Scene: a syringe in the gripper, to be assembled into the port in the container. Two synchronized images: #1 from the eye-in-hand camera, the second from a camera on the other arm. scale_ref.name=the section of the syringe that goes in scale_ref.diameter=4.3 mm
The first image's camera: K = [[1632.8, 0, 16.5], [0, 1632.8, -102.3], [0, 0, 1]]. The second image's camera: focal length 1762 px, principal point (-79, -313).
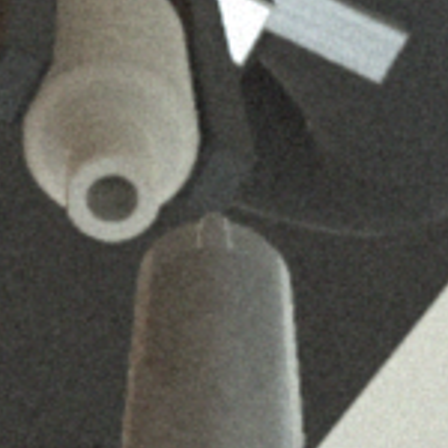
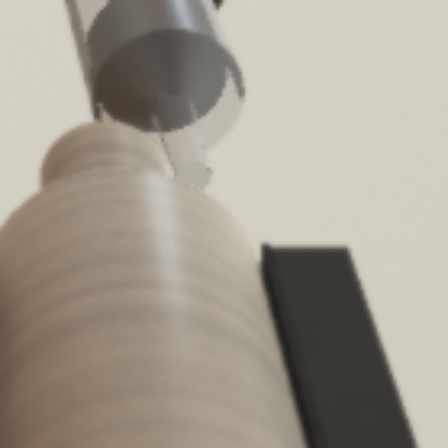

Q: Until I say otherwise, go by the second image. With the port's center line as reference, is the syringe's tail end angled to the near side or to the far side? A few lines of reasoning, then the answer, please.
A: Tip at (194, 176)
30 mm back along its center line: (142, 19)
If it were straight, that would be at (160, 27)
The difference has a component of 10.9 px to the near side
At about 7.96 px/mm, that's 10.9 / 7.96 = 1.4 mm
Its tail end leans asin(1.4 / 30) = 3° that way, so its tip points to the far side
Final answer: Near side

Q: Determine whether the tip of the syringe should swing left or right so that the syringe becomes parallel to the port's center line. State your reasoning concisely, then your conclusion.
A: Tip at (194, 176)
30 mm back along its center line: (142, 19)
If it were straight, that would be at (160, 27)
The difference has a component of 16.4 px left
At about 8.91 px/mm, that's 16.4 / 8.91 = 1.8 mm
Its tail end leans asin(1.8 / 30) = 3° that way, so its tip points right
Final answer: Left

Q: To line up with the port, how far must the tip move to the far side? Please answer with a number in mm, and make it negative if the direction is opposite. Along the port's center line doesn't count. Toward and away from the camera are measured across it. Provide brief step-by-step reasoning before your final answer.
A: The second image: tip at (194, 176), port at (103, 174)
The first image: tip at (214, 226), port at (112, 199)
Let g be the gap along the axis, d the offset away from the second image's camera, and s the offset to the right in the second image
s ≈ 8.3 mm
In the second image it looks -1.2 mm out along the axis: 0.54 g - 0.84 d + 0.04 s = -1.2
In the first image it looks 11.5 mm across the axis (right is positive): 0.62 d + 0.78 s = 11.5
Solving: g = 9.8 mm, d = 8.1 mm
Final answer: -8.1

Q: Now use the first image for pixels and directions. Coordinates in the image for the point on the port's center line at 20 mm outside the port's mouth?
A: (114, 282)

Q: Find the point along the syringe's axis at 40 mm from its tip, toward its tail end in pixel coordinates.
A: (212, 433)

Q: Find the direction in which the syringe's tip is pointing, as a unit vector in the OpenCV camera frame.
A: [0.12, -0.28, 0.95]

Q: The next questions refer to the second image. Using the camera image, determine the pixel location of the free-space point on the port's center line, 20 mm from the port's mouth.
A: (88, 64)

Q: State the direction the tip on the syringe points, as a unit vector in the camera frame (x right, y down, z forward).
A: [0.05, 0.33, -0.94]

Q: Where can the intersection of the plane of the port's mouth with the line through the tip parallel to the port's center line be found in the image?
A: (207, 235)

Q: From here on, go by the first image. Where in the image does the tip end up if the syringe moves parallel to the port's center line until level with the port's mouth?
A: (208, 188)
